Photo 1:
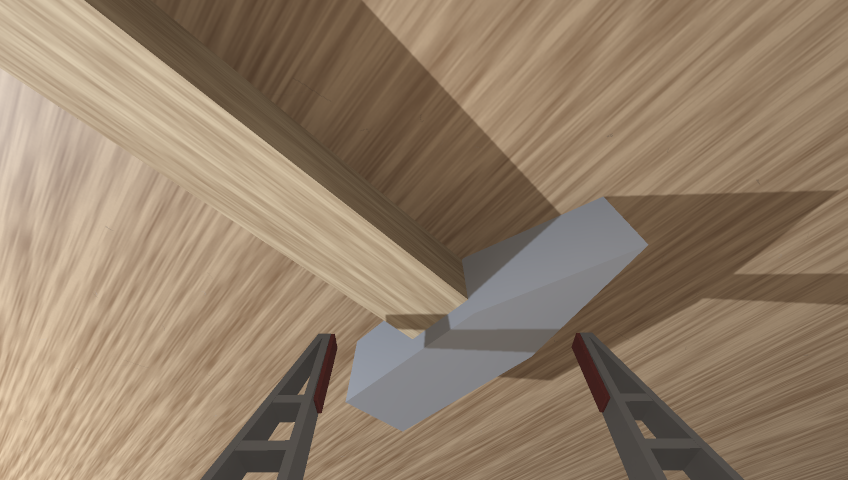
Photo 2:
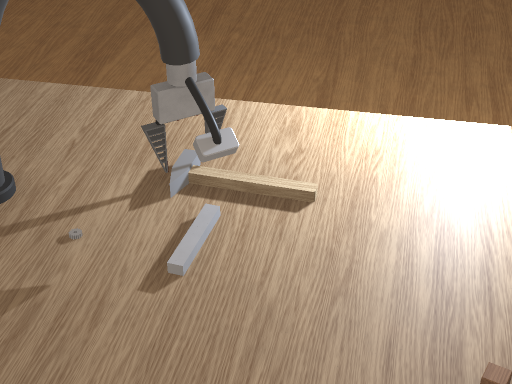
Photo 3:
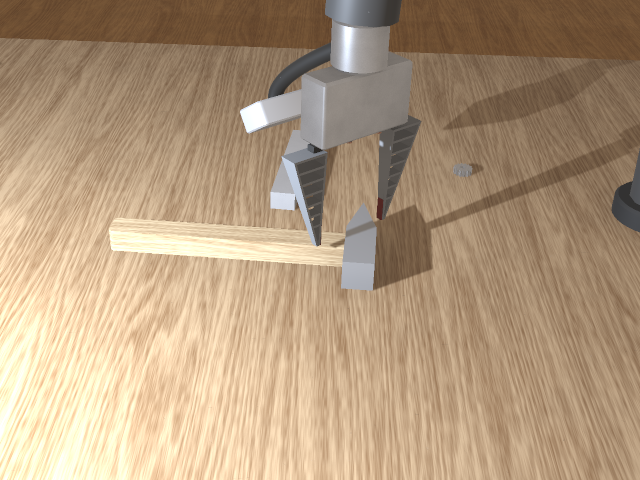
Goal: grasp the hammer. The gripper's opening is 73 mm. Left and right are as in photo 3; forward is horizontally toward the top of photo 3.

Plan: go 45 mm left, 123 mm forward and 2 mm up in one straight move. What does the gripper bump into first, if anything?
Nothing
